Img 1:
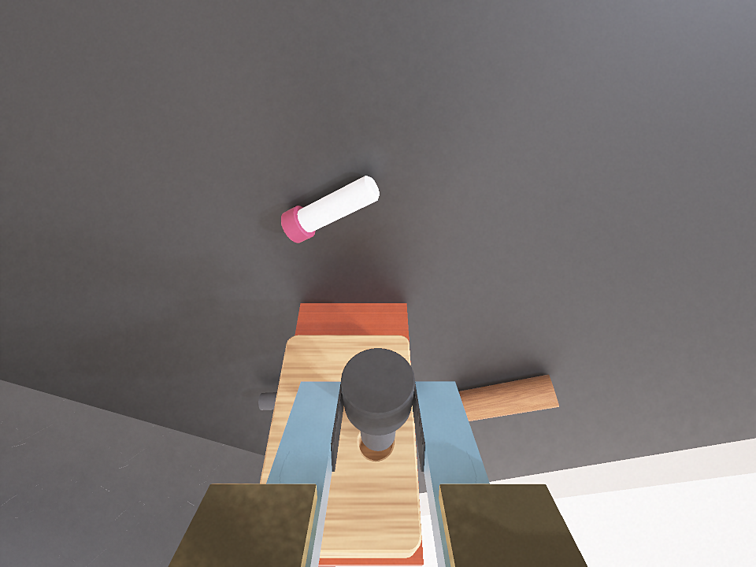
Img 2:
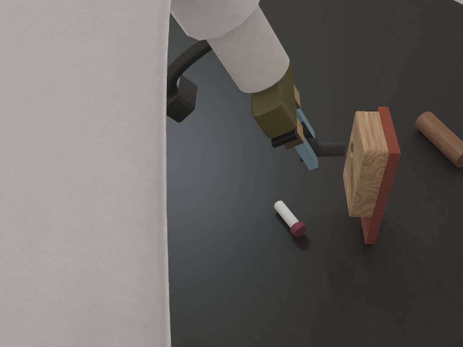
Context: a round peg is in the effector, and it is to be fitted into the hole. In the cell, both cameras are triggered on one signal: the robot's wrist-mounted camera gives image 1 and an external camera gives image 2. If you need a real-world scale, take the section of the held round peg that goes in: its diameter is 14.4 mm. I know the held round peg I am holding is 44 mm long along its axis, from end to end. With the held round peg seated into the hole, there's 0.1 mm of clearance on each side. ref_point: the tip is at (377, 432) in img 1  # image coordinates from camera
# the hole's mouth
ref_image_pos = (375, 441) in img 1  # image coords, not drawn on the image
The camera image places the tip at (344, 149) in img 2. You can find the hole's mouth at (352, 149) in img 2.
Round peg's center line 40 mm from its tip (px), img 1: (377, 385)
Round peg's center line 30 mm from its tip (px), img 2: (314, 149)
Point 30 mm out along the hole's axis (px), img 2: (322, 148)
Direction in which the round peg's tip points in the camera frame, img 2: [1.00, -0.02, -0.05]
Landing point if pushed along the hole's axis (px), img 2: (351, 149)
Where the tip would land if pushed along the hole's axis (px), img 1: (378, 439)
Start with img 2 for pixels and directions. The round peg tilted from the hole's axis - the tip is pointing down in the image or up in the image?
Up
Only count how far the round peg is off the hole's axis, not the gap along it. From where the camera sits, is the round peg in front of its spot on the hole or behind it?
behind
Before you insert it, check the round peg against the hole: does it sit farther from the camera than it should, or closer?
Farther
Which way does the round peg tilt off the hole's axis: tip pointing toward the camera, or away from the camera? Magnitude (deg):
Toward, 2°
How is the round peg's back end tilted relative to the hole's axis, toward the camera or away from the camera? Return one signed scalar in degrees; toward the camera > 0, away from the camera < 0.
-2
